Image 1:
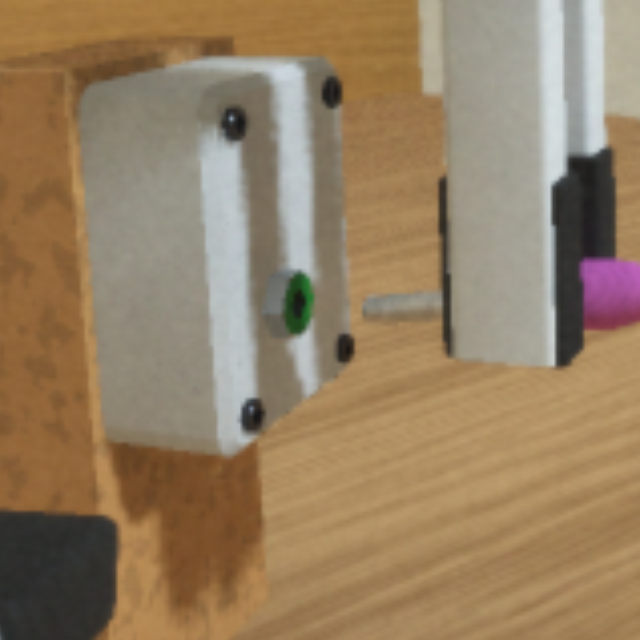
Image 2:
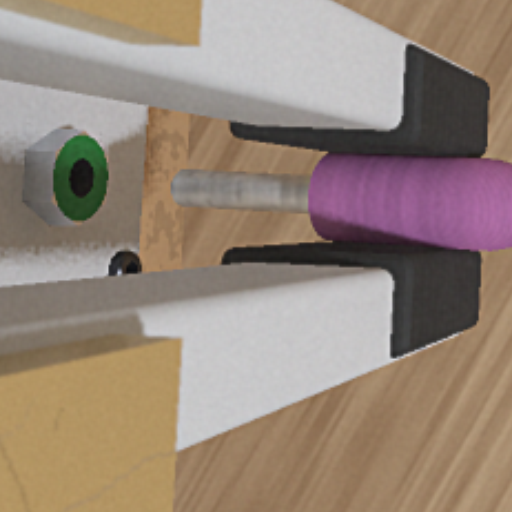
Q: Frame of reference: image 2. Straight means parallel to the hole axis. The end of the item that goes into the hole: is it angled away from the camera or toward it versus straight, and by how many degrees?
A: Away from the camera, 8°
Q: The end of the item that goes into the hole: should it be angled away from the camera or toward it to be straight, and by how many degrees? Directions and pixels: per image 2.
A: Toward the camera, 8°
